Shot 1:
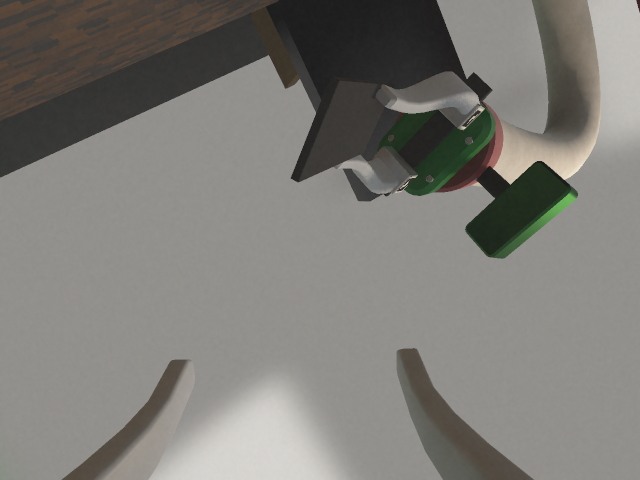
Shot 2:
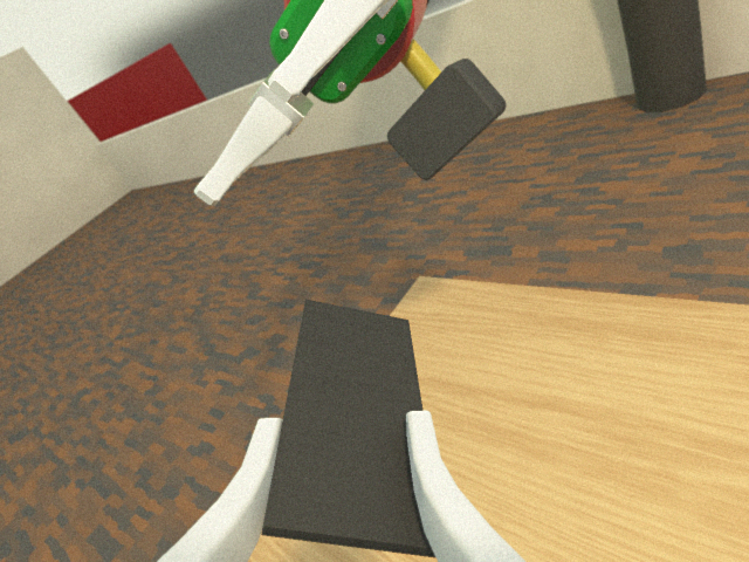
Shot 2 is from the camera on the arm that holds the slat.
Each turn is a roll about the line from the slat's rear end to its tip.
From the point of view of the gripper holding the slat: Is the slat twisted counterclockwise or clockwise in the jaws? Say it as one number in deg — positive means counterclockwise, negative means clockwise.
-17

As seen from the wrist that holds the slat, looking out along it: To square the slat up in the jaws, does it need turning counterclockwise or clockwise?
Counterclockwise

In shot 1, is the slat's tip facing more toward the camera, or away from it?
Toward
